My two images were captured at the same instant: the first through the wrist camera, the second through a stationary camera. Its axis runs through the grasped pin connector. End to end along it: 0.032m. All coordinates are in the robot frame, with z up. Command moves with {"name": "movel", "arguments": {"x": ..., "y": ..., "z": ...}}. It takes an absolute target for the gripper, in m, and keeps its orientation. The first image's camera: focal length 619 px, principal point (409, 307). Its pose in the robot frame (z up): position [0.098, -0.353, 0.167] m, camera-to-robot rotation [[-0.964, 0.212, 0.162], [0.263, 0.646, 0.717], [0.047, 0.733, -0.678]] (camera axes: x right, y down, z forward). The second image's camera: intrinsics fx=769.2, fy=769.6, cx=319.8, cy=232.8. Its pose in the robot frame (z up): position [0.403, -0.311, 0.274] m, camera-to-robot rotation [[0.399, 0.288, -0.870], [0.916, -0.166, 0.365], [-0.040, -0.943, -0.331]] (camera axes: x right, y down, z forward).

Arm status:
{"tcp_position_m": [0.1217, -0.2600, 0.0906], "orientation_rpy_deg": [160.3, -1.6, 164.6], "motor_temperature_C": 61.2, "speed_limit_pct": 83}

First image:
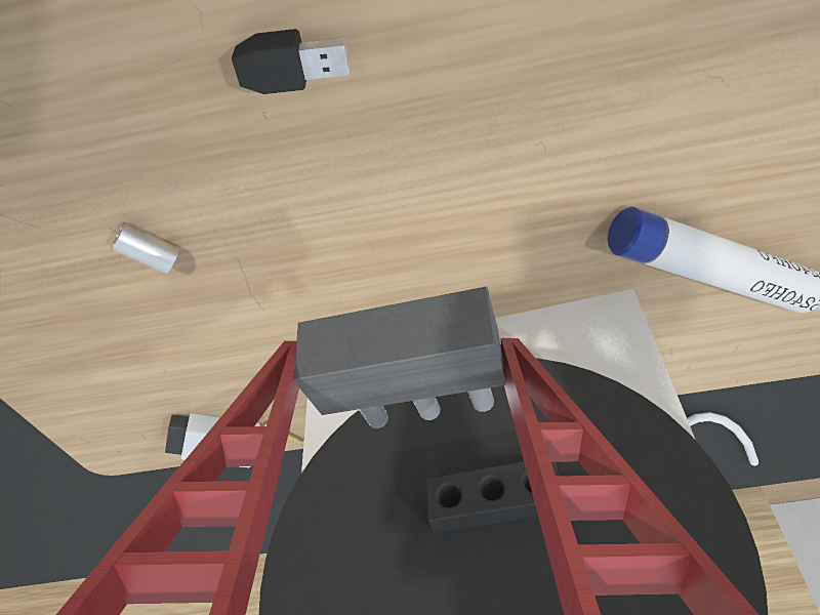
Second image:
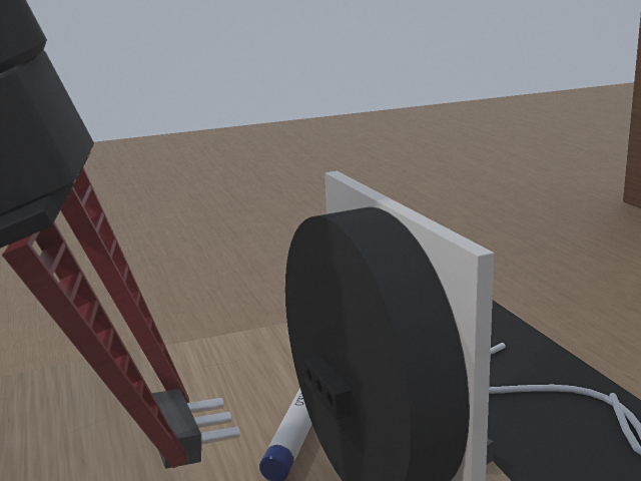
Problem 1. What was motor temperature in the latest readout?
61.2 C
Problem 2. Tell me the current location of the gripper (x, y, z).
[0.1217, -0.2600, 0.0906]
